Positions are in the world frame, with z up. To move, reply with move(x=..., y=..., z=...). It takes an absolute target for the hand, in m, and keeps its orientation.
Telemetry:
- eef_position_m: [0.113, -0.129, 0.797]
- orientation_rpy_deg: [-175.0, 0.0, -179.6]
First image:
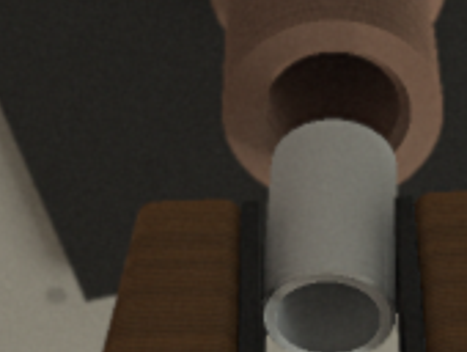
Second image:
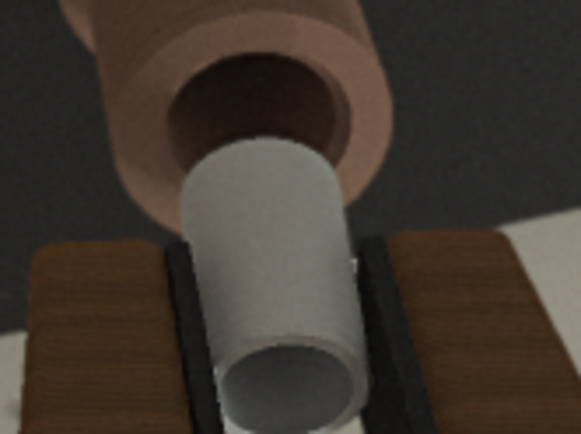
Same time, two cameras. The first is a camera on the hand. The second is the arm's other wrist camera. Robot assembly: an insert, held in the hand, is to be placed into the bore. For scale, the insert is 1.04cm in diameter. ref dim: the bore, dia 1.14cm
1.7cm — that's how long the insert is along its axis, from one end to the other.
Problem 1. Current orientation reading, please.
[-175.0, 0.0, -179.6]

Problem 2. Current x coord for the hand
0.113

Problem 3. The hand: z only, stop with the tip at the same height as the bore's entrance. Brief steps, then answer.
Now at [0.113, -0.129, 0.797]
Move by [0.000, 0.000, -0.004]
x: 0.113 + 0.000 = 0.113
y: -0.129 + 0.000 = -0.129
z: 0.797 - 0.004 = 0.793
=> move(x=0.113, y=-0.129, z=0.793)

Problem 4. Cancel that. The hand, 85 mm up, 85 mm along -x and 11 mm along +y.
move(x=0.028, y=-0.118, z=0.882)
